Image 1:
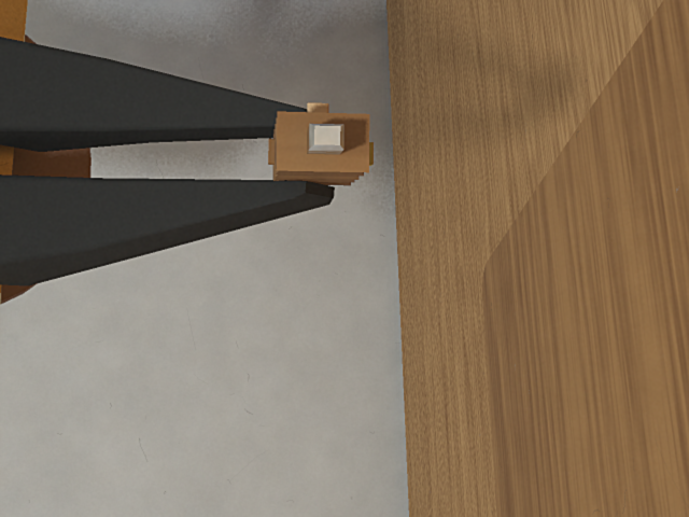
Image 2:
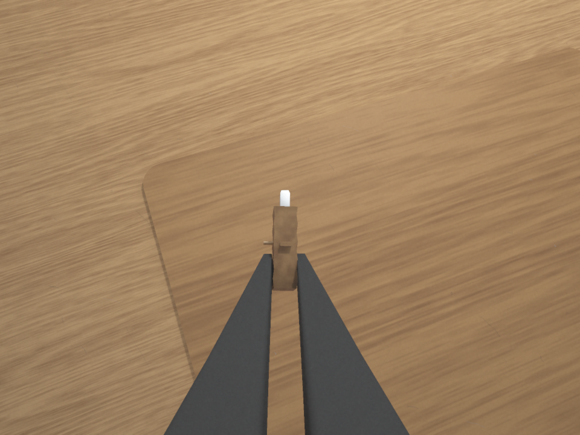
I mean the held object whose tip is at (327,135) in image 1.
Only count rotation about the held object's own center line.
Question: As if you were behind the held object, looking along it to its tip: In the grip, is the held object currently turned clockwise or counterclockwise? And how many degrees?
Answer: 4° clockwise
